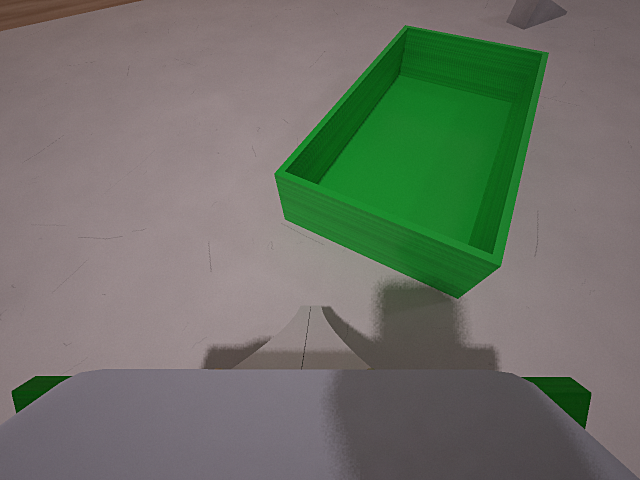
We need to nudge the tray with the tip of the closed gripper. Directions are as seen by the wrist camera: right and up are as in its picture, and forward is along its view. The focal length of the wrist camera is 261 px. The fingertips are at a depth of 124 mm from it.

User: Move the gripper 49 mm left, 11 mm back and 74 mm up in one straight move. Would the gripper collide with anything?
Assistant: No
